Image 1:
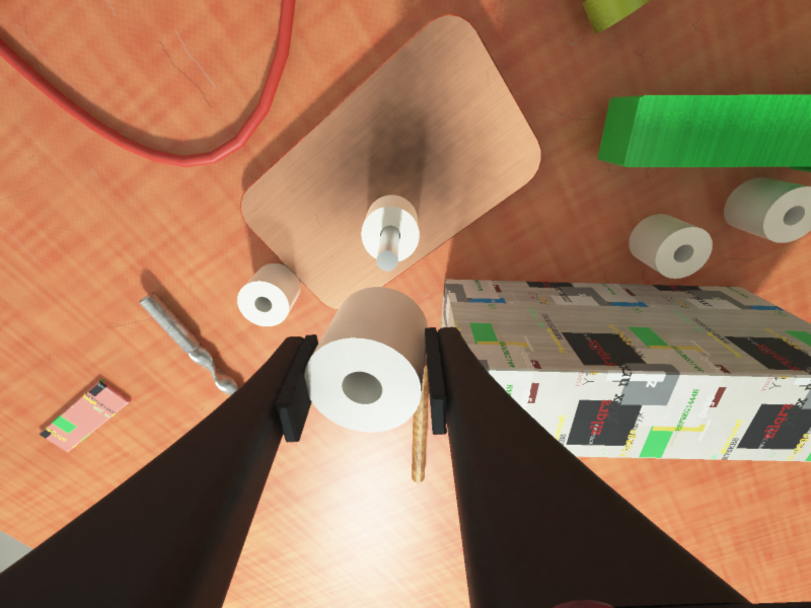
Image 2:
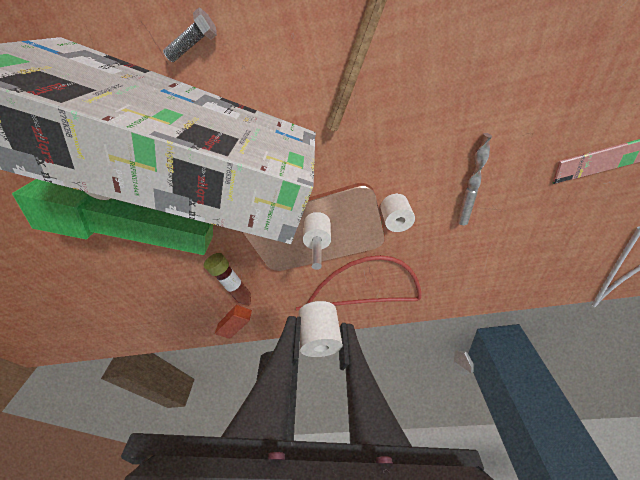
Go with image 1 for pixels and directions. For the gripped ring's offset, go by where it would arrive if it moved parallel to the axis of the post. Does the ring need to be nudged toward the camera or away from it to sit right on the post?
Toward it
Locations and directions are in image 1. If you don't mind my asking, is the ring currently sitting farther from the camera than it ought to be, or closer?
farther
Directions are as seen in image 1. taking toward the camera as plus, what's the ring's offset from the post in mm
-3 mm
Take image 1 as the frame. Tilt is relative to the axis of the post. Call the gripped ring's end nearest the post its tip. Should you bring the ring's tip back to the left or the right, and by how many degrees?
The left, 6°
